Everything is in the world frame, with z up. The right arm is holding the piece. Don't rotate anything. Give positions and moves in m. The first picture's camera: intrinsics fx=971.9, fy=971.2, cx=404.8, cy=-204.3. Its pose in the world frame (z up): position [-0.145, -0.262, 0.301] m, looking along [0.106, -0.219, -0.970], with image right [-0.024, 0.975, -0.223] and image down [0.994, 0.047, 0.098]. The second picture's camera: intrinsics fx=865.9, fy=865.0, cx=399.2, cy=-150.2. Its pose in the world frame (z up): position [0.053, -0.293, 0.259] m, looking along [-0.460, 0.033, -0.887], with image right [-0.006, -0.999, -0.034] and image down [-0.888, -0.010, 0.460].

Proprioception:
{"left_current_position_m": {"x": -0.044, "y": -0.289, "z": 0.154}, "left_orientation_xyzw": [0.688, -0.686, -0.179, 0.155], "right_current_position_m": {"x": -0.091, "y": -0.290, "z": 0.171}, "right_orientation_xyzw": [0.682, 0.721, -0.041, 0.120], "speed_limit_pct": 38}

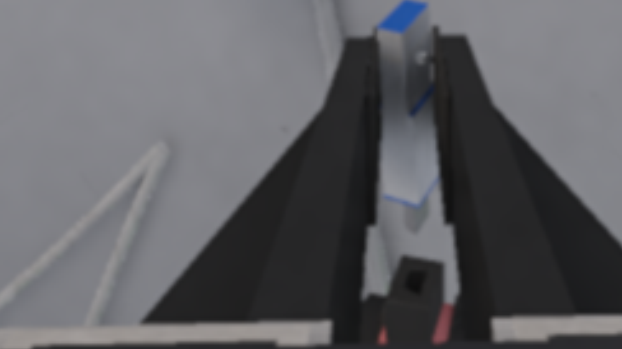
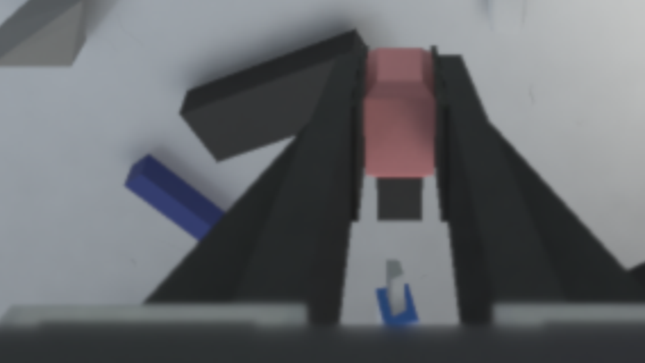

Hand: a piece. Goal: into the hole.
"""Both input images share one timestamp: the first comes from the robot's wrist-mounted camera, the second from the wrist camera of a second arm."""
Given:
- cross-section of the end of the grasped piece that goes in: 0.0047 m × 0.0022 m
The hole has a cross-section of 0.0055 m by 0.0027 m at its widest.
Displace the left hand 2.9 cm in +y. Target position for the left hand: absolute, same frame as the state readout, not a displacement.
{"x": -0.044, "y": -0.260, "z": 0.154}

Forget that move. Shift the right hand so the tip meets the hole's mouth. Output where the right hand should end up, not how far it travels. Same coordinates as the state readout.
{"x": -0.080, "y": -0.291, "z": 0.167}
